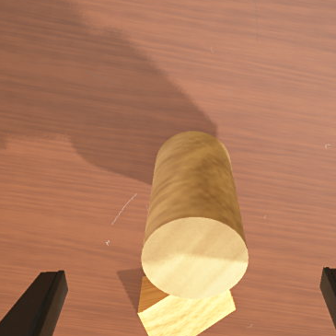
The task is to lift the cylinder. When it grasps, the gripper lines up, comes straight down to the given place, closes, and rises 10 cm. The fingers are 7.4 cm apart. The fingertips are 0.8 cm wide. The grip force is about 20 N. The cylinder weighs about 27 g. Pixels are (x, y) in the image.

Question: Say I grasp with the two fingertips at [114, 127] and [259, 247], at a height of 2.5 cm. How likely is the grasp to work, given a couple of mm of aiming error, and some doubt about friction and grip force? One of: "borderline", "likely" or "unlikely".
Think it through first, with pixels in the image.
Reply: Way in: clear.
The fingers overlap it by 3.2 cm from their tips.
Width at the pads: 3.1 cm
Once gripped, the pads press on it head-on.
Weight: about 27 g
Center of mass: [193, 204], 0.2 cm horizontally from the middle of where it's gripped
The pads can hold that.
Answer: likely
